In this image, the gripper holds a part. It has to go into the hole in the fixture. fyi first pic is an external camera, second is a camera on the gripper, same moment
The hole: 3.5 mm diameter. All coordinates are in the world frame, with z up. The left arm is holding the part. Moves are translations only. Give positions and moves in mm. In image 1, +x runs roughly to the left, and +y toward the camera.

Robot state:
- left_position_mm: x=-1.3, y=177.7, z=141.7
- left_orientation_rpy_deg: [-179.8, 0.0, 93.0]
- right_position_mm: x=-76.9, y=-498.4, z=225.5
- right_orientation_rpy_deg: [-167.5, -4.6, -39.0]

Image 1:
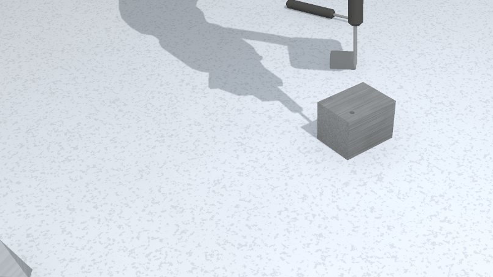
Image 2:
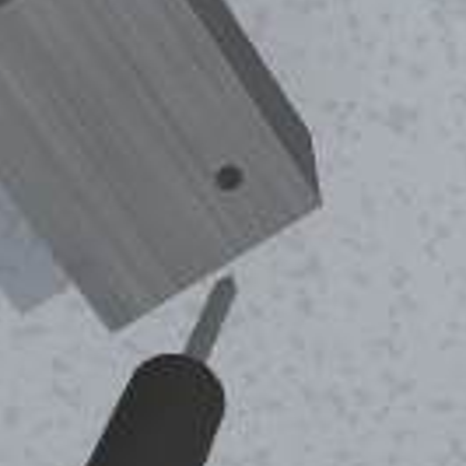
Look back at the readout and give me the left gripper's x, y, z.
x=-1.3, y=177.7, z=141.7
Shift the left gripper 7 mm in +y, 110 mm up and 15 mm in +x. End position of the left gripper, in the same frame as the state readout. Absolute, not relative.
x=13.7, y=184.7, z=251.7
